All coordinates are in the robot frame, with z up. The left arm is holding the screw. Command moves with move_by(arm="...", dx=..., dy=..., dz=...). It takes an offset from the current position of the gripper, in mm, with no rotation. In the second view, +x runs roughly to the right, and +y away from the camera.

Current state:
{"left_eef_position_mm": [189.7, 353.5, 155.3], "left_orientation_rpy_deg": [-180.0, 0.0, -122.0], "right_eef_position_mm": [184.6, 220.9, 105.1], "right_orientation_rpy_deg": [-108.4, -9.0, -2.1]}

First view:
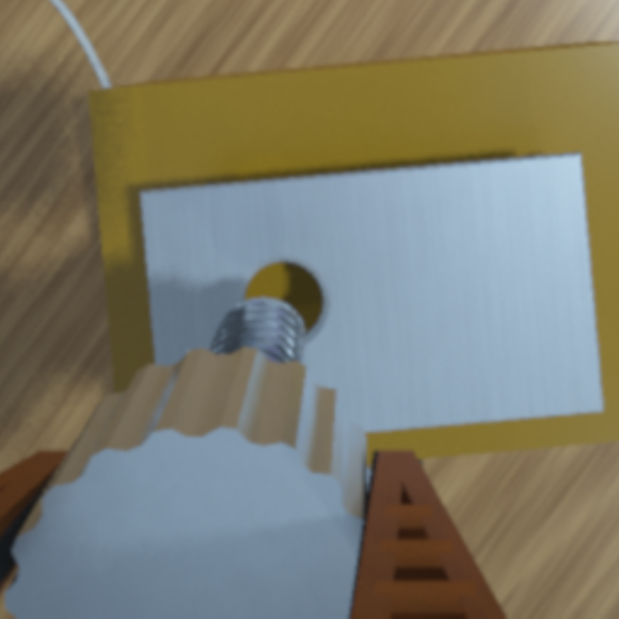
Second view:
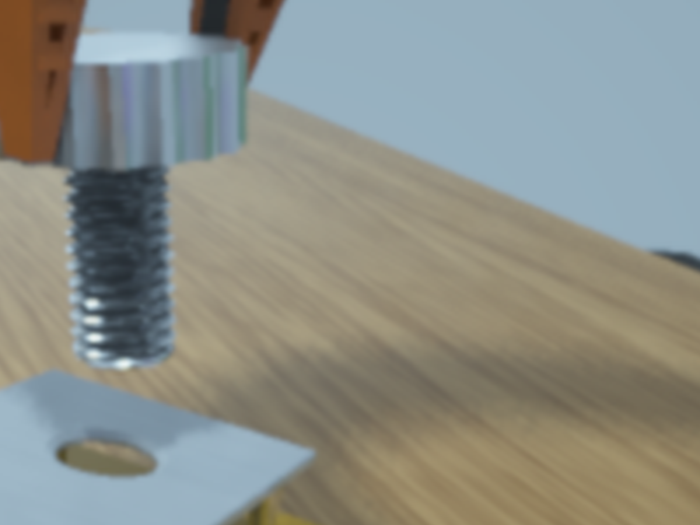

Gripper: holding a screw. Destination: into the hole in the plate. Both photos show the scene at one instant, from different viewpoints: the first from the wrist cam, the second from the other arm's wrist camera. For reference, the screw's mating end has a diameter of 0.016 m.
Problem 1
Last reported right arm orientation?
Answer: [-108.4, -9.0, -2.1]
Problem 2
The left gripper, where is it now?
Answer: [189.7, 353.5, 155.3]
